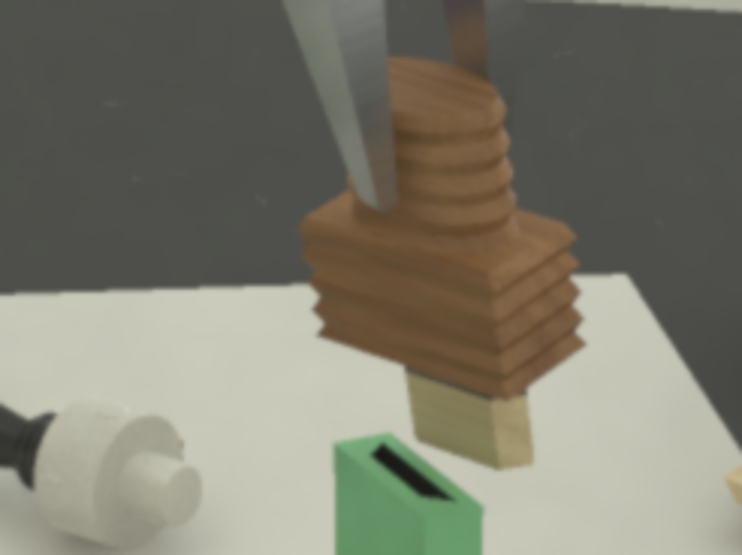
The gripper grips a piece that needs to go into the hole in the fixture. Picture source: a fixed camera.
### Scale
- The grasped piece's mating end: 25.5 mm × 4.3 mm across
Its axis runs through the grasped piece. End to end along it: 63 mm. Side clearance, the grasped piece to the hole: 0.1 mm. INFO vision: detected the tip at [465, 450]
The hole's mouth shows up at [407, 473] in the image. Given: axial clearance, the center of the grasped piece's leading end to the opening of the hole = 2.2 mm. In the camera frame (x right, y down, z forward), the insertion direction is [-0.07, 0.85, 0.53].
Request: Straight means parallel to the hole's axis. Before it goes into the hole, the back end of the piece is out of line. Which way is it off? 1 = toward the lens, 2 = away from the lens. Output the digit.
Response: 1
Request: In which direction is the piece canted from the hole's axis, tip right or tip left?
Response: right
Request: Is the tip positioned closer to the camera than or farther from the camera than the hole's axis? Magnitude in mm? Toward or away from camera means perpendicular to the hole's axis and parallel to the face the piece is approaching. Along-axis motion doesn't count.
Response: 4.6 mm farther
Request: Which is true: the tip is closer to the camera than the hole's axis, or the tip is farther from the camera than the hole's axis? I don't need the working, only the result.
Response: farther
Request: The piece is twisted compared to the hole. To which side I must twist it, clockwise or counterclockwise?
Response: Clockwise
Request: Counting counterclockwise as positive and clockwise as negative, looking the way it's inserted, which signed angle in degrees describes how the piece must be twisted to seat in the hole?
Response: -21°
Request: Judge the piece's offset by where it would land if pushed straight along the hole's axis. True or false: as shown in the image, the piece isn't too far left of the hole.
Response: True
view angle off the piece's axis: 59 deg
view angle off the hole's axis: 66 deg
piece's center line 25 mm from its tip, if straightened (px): [467, 302]
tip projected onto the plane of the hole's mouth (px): [465, 463]
